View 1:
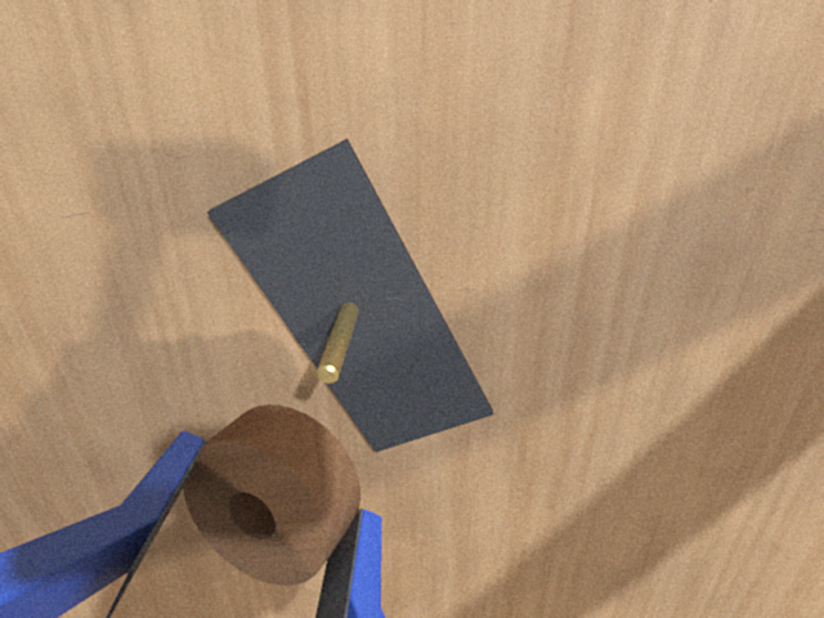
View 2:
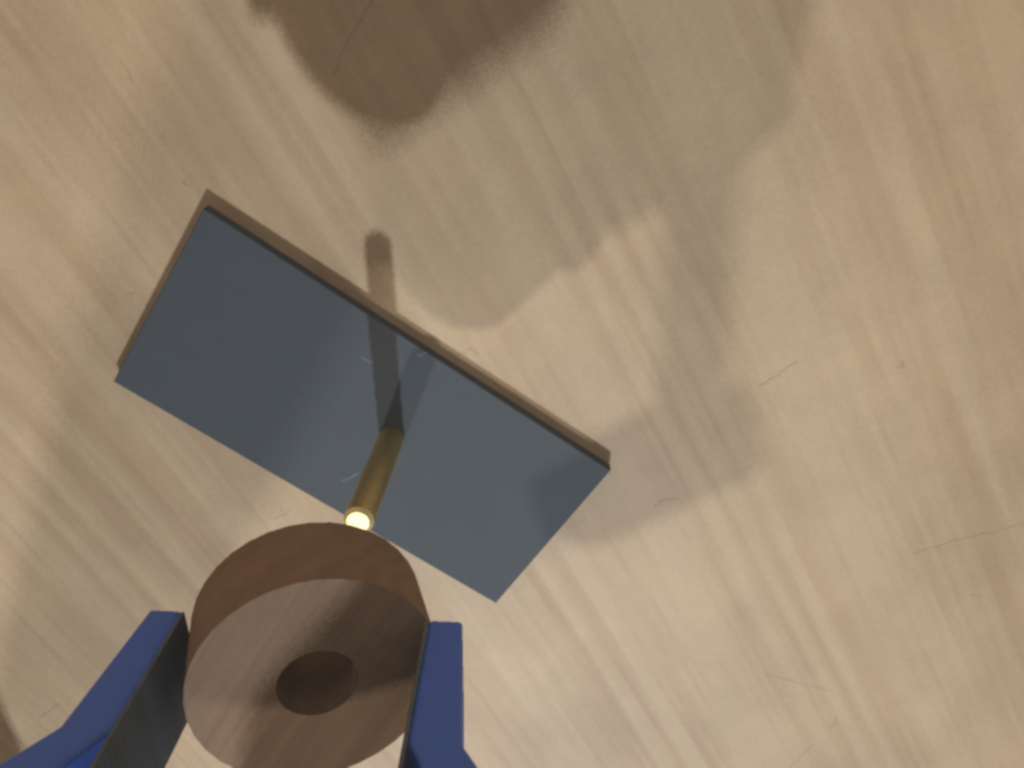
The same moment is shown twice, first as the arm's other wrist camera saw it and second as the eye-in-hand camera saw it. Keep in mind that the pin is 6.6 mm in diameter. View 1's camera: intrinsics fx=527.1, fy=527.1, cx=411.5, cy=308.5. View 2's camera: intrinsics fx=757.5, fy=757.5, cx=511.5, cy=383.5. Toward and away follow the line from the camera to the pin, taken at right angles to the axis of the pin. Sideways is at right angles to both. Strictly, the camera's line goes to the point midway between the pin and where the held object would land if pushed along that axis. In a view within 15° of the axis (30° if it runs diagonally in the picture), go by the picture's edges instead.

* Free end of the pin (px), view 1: (327, 376)
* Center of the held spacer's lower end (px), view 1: (292, 472)
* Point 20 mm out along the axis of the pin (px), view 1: (311, 423)
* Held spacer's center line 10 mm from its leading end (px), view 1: (267, 499)
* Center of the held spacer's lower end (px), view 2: (310, 617)
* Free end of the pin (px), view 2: (357, 522)
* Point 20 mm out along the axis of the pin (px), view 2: (334, 582)
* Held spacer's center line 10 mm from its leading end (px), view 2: (315, 657)
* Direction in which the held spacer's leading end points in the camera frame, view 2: [-0.30, -0.37, 0.88]
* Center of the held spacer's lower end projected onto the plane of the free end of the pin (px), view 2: (356, 507)
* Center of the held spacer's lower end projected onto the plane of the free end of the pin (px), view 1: (322, 384)
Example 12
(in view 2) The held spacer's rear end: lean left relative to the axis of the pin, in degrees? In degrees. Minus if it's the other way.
-18
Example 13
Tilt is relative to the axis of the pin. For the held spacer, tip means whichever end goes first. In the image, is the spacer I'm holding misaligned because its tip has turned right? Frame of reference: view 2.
No
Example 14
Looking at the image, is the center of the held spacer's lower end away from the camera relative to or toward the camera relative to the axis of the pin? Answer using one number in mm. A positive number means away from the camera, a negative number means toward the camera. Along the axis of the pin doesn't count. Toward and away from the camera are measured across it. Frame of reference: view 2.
-3.3
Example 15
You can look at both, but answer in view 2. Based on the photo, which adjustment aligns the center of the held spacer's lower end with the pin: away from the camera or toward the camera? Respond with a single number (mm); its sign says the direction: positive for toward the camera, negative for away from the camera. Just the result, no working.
-3.3
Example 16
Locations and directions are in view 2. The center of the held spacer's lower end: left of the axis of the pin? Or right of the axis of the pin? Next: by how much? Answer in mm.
1.5 mm left
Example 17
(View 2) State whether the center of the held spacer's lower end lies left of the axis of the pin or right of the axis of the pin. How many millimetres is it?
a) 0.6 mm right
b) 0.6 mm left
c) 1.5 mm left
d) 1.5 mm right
c
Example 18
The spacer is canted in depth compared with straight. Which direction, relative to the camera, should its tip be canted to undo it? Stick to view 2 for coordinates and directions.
Toward the camera
